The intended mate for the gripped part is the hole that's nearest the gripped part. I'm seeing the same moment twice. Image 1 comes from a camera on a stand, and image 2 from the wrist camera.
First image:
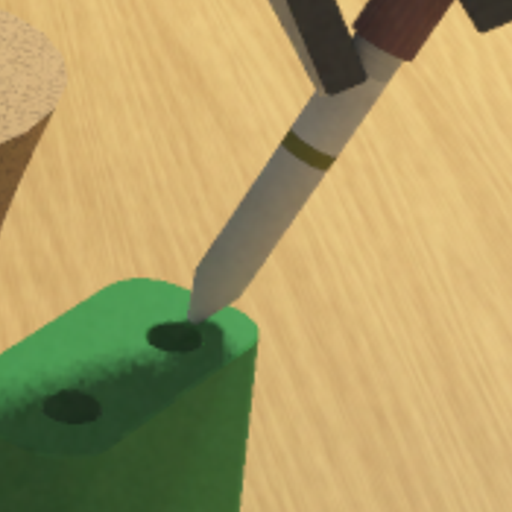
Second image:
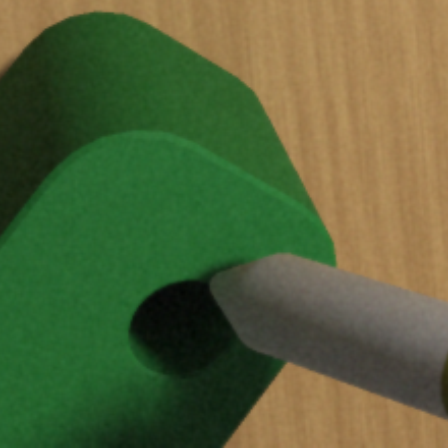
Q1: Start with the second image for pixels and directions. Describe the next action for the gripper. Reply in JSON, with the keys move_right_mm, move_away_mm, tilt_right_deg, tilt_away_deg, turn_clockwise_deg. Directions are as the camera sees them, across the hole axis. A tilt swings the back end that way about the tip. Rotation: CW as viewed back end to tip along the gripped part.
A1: {"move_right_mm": -4.7, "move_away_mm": 3.9, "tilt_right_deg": -29, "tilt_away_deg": 0, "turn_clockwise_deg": 0}
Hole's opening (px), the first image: (174, 336)
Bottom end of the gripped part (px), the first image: (192, 320)
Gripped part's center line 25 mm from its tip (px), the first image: (265, 213)
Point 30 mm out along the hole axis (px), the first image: (186, 195)
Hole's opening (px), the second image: (182, 329)
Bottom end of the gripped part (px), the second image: (219, 283)
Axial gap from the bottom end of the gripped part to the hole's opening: 1 mm
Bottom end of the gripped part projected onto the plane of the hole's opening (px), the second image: (218, 280)
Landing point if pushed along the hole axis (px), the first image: (192, 323)
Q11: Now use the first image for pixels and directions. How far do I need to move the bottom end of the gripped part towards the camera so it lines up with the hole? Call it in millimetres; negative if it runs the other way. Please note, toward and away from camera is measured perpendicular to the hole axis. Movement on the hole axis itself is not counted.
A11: 5
